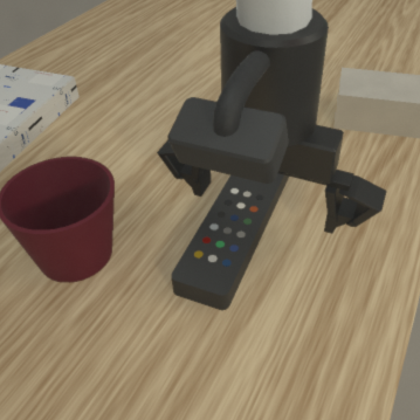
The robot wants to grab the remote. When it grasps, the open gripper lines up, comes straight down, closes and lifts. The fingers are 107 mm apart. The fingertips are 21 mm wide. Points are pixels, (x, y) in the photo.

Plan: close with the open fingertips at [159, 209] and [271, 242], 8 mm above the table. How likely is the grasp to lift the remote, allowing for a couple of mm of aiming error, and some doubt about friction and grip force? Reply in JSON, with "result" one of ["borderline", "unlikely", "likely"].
{"result": "likely"}
